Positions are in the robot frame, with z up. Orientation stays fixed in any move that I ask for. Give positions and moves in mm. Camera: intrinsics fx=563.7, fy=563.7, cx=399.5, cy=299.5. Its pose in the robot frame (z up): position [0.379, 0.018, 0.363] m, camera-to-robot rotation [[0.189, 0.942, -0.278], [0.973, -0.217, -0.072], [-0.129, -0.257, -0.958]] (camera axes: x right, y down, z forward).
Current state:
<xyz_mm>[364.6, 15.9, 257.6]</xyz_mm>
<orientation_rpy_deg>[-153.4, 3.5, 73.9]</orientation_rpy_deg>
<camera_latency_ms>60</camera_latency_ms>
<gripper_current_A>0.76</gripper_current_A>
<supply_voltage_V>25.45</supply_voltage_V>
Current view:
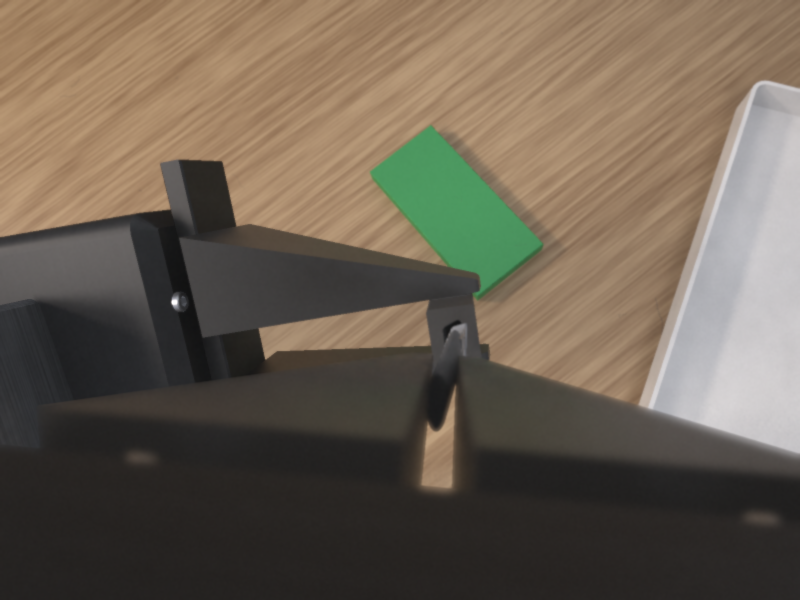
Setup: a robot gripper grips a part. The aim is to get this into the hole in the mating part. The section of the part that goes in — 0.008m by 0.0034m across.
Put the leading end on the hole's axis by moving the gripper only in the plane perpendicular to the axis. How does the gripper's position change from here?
[1.1, -1.3, -0.6]
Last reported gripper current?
0.76 A
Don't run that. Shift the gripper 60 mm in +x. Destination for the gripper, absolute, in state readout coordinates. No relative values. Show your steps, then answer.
Now at [364.6, 15.9, 257.6]
Move by [60.0, 0.0, 0.0]
x: 364.6 + 60.0 = 424.6
y: 15.9 + 0.0 = 15.9
z: 257.6 + 0.0 = 257.6
=> [424.6, 15.9, 257.6]
